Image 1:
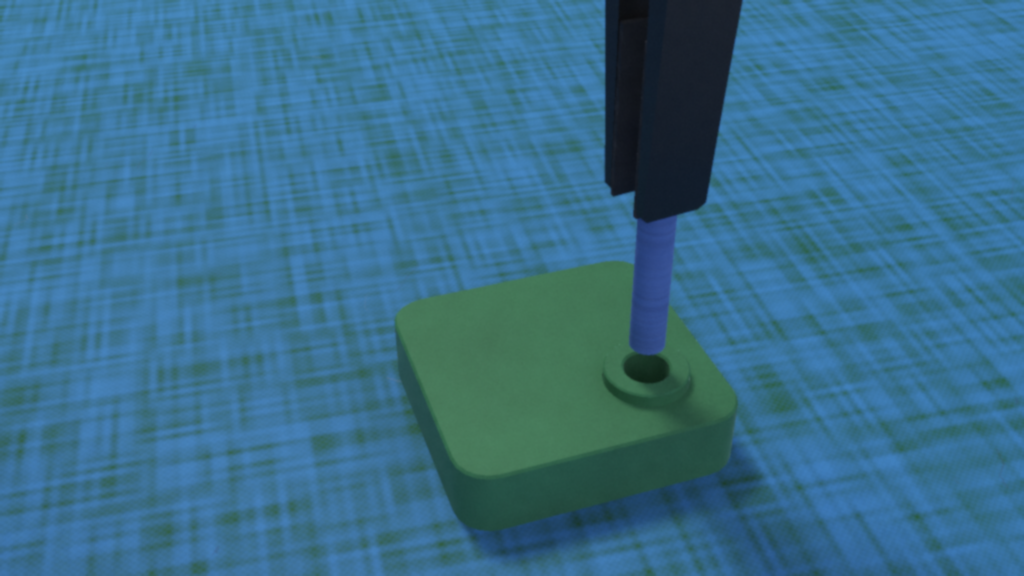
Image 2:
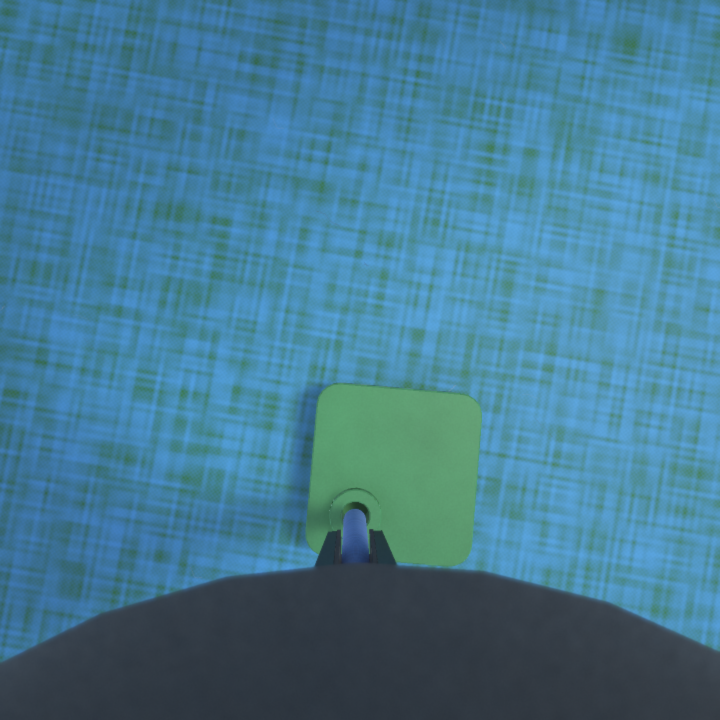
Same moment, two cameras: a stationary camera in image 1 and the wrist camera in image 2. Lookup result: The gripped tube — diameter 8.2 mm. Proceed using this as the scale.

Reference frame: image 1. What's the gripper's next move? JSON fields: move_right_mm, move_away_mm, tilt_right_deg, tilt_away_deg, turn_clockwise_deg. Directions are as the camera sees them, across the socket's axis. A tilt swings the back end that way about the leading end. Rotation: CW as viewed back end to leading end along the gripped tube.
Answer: {"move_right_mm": 0.4, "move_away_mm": 0.6, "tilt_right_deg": 0, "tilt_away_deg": 0, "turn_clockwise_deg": 0}
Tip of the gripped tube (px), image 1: (646, 343)
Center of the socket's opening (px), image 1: (646, 366)
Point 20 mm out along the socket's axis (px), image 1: (652, 297)
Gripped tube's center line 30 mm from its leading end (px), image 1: (655, 233)
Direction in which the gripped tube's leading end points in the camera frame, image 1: [0.01, 0.80, 0.60]
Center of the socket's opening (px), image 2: (355, 516)
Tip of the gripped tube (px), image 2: (354, 520)
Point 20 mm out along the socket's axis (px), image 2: (355, 532)
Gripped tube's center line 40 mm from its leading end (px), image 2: (355, 560)
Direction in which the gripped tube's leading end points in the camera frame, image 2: [-0.02, 0.03, 1.00]
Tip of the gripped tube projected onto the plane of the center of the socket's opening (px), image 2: (354, 514)
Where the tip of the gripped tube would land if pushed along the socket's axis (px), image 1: (644, 367)
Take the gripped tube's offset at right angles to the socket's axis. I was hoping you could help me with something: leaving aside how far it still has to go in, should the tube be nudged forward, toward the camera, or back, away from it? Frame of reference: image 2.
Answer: back
